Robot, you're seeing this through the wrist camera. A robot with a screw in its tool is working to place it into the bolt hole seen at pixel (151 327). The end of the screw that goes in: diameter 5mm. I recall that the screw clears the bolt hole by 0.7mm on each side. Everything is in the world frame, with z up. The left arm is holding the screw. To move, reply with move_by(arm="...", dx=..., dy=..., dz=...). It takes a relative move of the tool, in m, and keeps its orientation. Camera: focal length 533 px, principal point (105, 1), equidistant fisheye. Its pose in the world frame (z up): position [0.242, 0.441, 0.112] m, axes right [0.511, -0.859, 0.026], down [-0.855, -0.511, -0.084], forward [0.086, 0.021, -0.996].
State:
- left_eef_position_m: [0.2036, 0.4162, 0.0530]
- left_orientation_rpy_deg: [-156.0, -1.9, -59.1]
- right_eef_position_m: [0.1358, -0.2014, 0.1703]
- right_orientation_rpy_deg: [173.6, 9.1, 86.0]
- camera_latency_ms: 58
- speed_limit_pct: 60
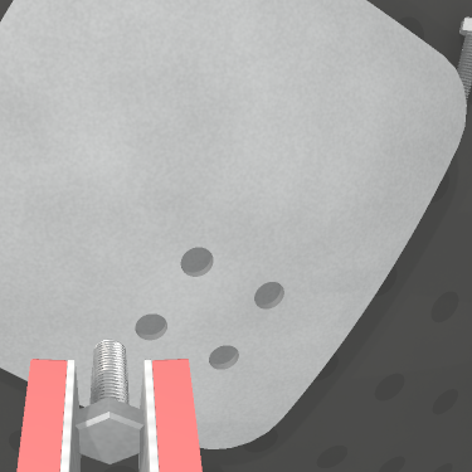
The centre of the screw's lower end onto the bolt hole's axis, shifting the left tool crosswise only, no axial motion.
move_by(arm="left", dx=-0.0046, dy=-0.0134, dz=0.0000)

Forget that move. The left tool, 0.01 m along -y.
move_by(arm="left", dx=0.0000, dy=-0.0100, dz=0.0000)
